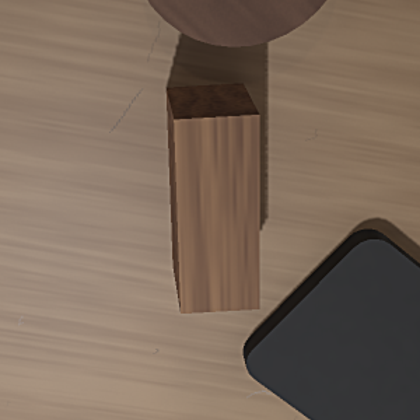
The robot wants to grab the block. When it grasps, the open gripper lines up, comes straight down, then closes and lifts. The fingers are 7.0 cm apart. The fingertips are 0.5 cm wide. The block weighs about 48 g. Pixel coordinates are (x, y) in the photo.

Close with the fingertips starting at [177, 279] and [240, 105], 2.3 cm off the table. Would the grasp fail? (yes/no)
yes
